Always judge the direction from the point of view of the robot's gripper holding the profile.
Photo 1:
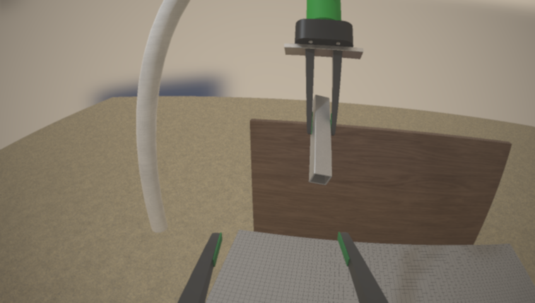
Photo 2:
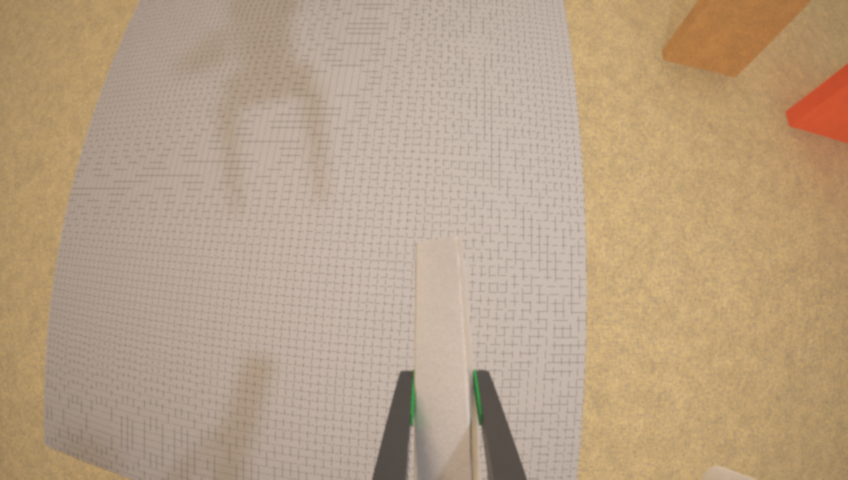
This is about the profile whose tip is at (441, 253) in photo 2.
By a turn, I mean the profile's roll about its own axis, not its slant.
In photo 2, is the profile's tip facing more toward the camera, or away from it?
Away
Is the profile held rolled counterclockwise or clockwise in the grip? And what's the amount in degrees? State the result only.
Counterclockwise, 14°
